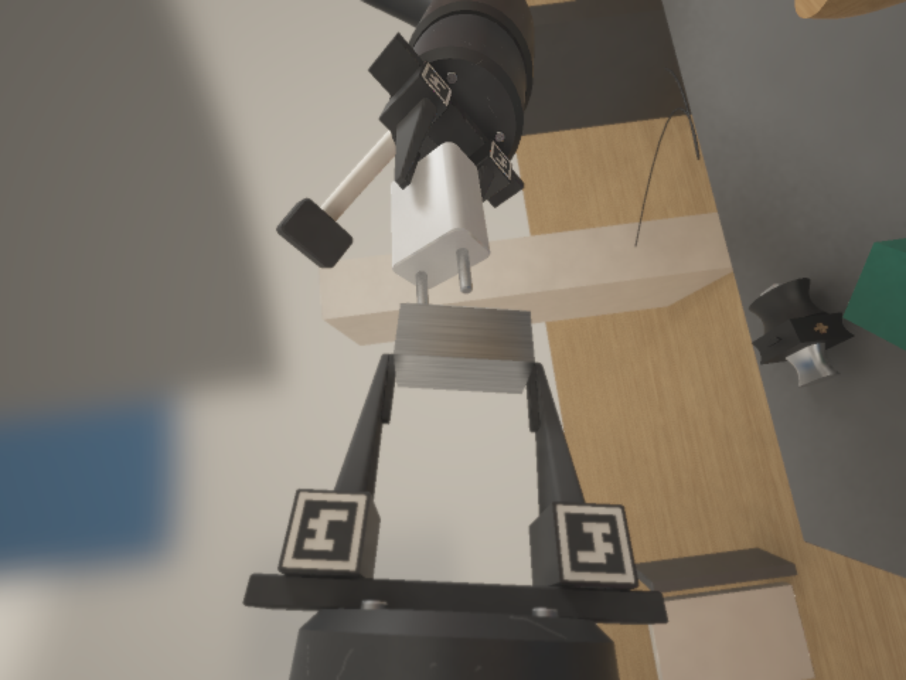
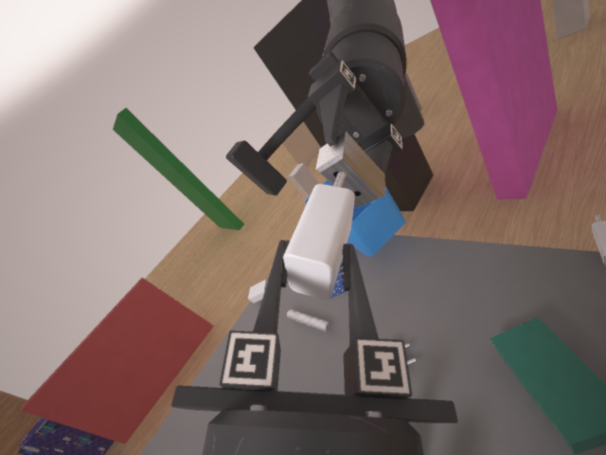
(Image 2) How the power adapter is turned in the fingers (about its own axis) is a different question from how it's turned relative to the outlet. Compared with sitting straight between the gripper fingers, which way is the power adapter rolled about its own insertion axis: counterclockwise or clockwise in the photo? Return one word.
counterclockwise
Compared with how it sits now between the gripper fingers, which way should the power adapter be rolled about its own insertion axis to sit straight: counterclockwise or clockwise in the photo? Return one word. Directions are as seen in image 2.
clockwise
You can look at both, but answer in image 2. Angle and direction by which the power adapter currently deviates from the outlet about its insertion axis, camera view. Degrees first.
41° clockwise
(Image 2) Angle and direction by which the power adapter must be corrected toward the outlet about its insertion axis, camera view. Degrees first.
41° counterclockwise
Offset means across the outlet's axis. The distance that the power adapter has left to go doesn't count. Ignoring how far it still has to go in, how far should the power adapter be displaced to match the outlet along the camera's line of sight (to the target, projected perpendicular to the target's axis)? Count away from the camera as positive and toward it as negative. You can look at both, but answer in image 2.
+3.7 mm
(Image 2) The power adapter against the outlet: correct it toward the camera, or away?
away
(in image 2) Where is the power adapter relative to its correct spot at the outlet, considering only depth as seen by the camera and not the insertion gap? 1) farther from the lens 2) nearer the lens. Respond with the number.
2
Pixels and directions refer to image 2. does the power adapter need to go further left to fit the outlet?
no
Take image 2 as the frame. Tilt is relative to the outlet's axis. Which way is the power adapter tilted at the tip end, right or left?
Right
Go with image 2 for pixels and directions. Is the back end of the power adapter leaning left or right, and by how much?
Left, 9°
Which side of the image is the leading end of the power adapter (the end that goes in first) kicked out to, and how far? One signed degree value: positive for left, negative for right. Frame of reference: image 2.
-9°
